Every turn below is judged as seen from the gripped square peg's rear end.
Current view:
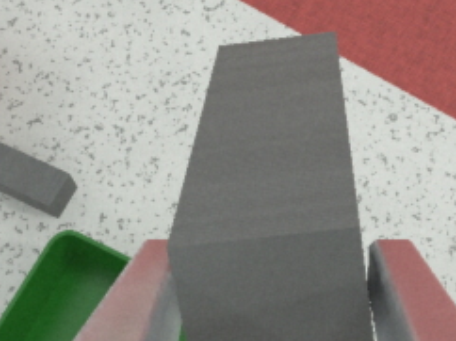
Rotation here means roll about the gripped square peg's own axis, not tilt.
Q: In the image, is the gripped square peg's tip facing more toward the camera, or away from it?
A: Away
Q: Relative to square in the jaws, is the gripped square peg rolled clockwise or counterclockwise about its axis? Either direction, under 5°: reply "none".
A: Counterclockwise
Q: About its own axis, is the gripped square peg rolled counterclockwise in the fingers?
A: Yes
